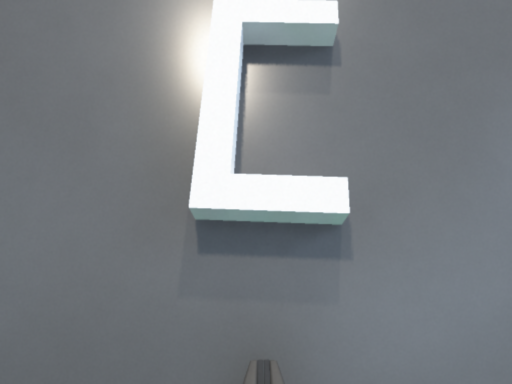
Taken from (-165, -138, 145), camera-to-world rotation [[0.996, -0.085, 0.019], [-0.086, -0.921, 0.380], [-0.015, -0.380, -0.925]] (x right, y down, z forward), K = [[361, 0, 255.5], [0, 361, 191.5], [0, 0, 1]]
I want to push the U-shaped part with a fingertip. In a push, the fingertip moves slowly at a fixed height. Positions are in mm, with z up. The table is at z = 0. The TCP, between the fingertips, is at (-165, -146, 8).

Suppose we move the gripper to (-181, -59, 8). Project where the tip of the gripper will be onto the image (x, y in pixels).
(208, 149)

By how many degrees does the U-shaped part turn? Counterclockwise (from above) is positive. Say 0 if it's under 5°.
-10
